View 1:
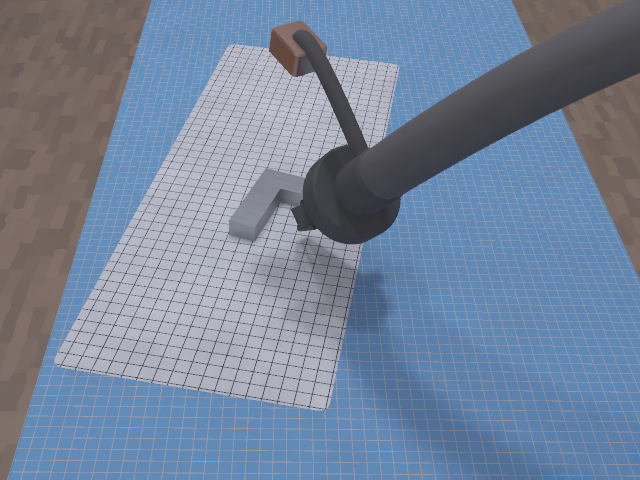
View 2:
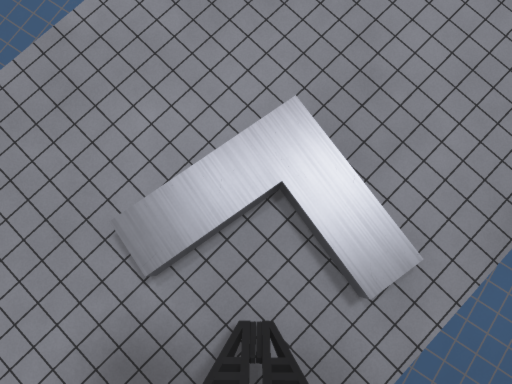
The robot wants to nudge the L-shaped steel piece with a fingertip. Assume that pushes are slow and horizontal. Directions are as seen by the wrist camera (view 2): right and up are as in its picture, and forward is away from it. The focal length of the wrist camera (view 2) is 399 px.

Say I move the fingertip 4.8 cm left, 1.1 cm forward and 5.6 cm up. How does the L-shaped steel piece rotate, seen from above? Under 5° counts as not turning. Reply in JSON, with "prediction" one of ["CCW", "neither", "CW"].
{"prediction": "CW"}
